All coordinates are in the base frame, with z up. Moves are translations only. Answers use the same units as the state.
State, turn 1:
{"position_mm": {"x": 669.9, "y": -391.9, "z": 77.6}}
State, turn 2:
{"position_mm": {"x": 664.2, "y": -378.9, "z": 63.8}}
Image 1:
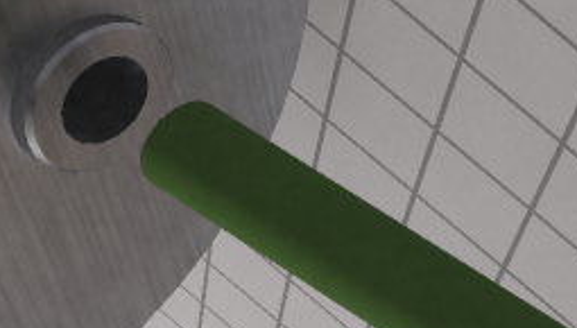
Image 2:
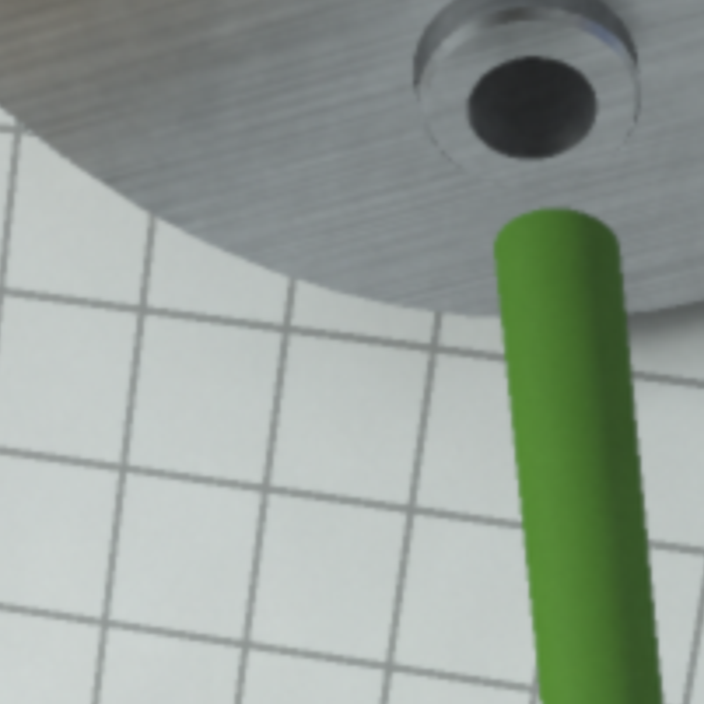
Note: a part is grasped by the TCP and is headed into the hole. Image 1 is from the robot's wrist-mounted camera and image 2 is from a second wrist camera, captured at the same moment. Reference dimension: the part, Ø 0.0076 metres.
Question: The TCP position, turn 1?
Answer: {"x": 669.9, "y": -391.9, "z": 77.6}
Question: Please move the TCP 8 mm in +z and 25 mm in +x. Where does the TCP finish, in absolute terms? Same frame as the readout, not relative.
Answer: {"x": 689.2, "y": -378.9, "z": 71.8}
